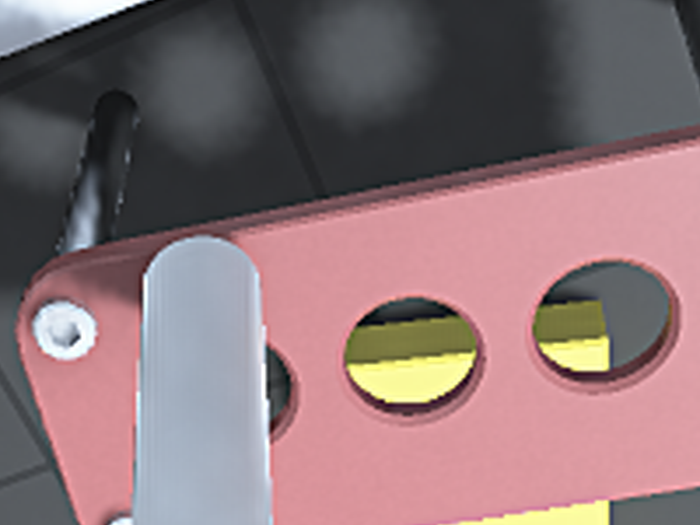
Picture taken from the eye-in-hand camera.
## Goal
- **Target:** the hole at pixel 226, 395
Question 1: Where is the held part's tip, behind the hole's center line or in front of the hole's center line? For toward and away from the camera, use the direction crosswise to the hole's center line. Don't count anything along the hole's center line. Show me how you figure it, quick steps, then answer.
Tip at (202, 286), hole at (226, 395)
Gap along the axis ≈ 2.7 mm
Pushed straight in, it lands at (204, 271)
Its miss has a component of 119.3 px toward the viewer
Scale that way ≈ 9.63 px/mm
Offset = 119.3 / 9.63 = 12.4 mm
Final answer: In front

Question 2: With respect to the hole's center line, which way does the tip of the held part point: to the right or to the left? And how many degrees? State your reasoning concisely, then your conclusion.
Tip at (202, 286)
30 mm back along its center line: (201, 478)
If it were straight, that would be at (175, 479)
The difference has a component of 25.6 px to the right
At about 12.92 px/mm, that's 25.6 / 12.92 = 2.0 mm
Its back end leans asin(2.0 / 30) = 4° that way, so its tip points to the left
Final answer: 4 deg left

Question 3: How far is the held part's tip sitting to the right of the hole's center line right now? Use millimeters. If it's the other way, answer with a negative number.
-3.5
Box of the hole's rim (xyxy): [162, 336, 291, 450]
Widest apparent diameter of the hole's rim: 130 px
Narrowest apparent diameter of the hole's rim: 113 px
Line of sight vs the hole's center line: 32 deg
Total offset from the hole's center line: 12.9 mm
